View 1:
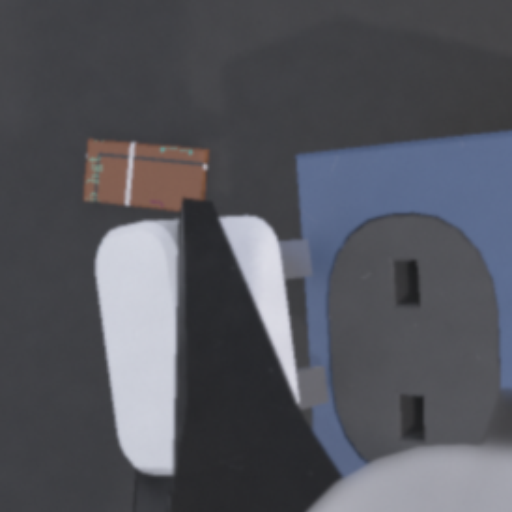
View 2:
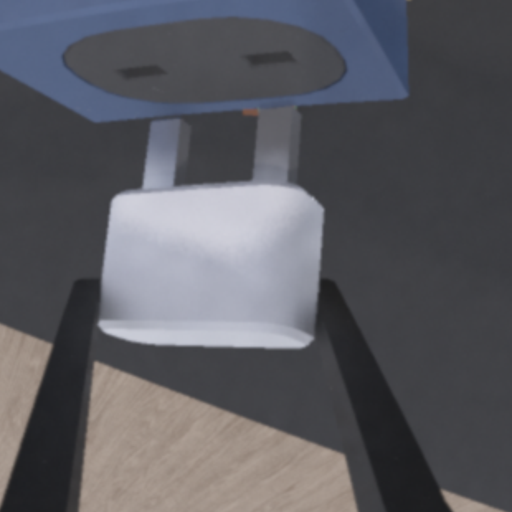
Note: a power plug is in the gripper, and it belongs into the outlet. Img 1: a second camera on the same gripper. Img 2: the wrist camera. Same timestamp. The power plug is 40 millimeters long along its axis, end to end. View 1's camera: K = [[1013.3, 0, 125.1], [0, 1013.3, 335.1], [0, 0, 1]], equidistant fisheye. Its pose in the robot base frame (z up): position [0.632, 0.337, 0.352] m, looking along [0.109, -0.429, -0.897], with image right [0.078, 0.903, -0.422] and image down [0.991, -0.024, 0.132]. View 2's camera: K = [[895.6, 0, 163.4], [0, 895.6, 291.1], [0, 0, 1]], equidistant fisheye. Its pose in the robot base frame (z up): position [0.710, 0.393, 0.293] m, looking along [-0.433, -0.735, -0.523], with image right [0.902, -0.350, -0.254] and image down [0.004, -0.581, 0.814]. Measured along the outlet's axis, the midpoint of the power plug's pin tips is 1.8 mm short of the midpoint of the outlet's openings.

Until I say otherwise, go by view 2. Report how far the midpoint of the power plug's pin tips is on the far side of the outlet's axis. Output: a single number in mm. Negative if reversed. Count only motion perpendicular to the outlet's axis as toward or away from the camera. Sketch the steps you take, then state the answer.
View 2: leading end at (224, 115), outlet at (204, 66)
View 1: leading end at (311, 321), outlet at (408, 351)
Let g be the gap along the axis, d the offset away from view 2's camera, and s the offset to the right in view 2
s ≈ 3.7 mm
In view 2 it looks 8.7 mm out along the axis: 0.94 g + 0.35 d = 8.7
In view 1 it looks -8.7 mm across the axis (down is positive): -0.59 d + 0.81 s = -8.7
Solving: g = 1.9 mm, d = 19.8 mm
=> 19.8

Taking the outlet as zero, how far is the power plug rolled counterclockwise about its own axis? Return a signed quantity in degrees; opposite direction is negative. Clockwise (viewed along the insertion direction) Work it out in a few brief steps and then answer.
Across its leading end, its midline runs from (156, 123) to (296, 108)
Matched to the outlet, that would run from (153, 120) to (299, 111)
So it's rolled about 6° counterclockwise
=> 6

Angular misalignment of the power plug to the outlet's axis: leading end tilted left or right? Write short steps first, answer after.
Leading end at (224, 115)
30 mm back along its center line: (208, 278)
If it were straight, that would be at (216, 281)
The difference has a component of 9.0 px left
At about 5.82 px/mm, that's 9.0 / 5.82 = 1.5 mm
Its tail end leans asin(1.5 / 30) = 3° that way, so its leading end points right
=> right

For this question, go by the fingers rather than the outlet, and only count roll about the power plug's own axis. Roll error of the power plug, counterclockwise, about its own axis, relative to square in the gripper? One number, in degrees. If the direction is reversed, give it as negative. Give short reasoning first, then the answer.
Across its leading end, its midline runs from (156, 123) to (296, 108)
Square in the fingers, that would run from (145, 107) to (302, 124)
So it's rolled about 31° counterclockwise
=> 31

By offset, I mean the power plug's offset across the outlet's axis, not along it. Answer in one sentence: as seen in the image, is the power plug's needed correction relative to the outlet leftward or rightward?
Its needed correction is leftward.

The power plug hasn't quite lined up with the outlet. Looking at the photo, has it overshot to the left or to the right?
It has overshot to the right.

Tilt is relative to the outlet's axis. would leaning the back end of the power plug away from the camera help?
yes
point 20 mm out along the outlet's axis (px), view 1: (325, 369)
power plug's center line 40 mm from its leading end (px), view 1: (143, 351)
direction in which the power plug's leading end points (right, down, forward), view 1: [0.74, -0.12, 0.66]
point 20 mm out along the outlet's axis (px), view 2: (198, 188)
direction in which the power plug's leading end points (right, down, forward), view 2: [0.11, -0.98, 0.19]
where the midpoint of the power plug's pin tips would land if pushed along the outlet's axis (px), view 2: (224, 106)
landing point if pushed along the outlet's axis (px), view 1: (318, 320)
